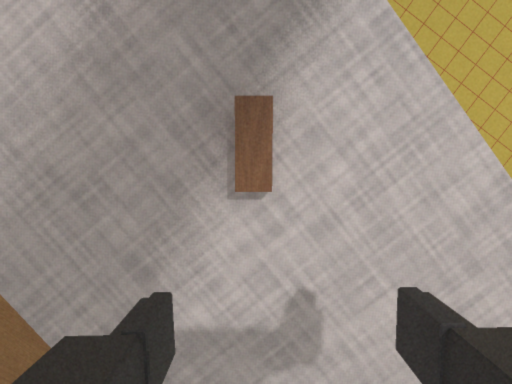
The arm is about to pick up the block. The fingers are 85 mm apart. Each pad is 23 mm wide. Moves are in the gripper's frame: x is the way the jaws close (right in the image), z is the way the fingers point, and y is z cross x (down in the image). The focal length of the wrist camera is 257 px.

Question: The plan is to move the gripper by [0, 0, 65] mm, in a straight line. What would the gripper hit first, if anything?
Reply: Nothing
